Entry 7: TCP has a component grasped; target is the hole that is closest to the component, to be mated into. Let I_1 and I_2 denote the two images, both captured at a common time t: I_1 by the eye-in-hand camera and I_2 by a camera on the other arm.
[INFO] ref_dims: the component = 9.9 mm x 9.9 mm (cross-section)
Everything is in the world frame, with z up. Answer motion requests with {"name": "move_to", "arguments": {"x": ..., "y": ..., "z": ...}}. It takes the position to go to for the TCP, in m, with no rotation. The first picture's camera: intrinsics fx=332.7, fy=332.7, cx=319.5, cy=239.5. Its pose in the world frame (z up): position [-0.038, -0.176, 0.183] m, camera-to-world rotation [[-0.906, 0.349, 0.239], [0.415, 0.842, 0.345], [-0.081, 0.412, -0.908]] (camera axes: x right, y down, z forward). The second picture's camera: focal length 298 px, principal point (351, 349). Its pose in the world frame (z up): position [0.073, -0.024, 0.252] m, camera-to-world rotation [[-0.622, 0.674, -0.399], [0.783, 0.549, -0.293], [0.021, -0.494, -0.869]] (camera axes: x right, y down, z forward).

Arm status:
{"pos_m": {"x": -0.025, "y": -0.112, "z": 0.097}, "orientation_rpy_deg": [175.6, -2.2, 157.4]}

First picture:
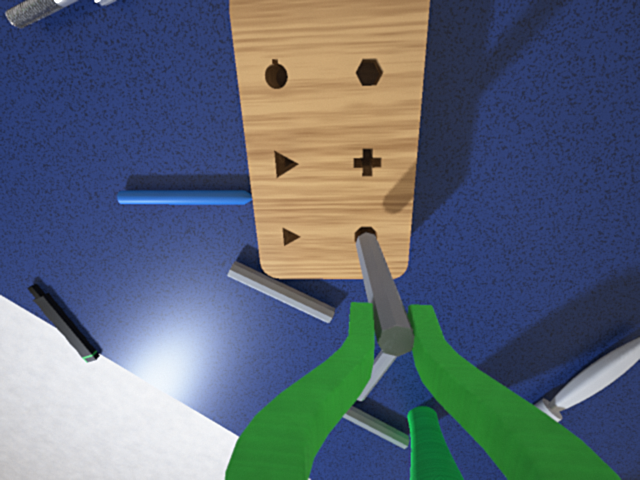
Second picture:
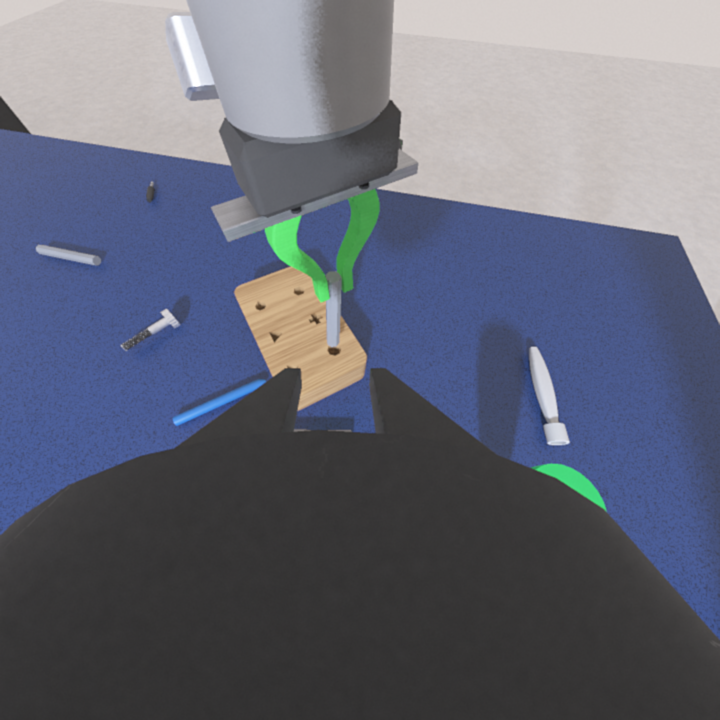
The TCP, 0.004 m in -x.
{"name": "move_to", "arguments": {"x": -0.029, "y": -0.112, "z": 0.097}}
